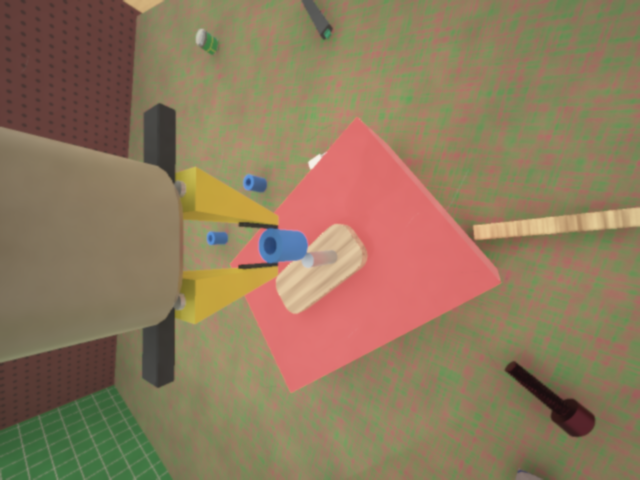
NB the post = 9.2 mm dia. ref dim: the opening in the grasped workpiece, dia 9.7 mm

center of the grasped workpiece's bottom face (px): (296, 245)
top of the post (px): (307, 260)
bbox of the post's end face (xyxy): [301, 252, 313, 267]
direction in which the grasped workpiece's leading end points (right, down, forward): [0.57, 0.00, 0.82]
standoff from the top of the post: 2.8 mm
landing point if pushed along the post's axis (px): (299, 245)
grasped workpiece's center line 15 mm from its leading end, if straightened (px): (278, 246)
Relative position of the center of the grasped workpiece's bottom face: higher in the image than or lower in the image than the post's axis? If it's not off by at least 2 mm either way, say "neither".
higher
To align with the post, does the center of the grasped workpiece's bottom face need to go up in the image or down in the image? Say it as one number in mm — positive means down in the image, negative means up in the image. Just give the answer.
9.3
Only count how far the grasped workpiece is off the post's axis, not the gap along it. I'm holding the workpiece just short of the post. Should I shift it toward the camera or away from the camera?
I should shift it toward the camera.
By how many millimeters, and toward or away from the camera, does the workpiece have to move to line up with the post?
5.2 mm toward the camera.
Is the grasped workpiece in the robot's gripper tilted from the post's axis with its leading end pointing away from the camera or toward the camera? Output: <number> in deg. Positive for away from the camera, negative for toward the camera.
0
